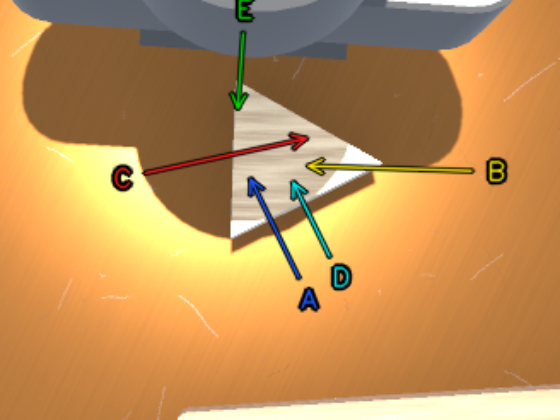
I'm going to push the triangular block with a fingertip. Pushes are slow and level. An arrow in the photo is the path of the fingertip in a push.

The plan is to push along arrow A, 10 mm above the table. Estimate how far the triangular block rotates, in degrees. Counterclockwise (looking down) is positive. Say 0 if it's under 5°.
-35
